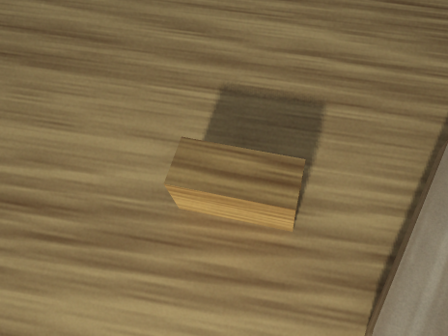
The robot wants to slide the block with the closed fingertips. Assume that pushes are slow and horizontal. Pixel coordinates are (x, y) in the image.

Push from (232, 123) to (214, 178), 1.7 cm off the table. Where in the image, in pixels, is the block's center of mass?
(238, 185)

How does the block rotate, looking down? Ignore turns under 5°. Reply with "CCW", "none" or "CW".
CCW
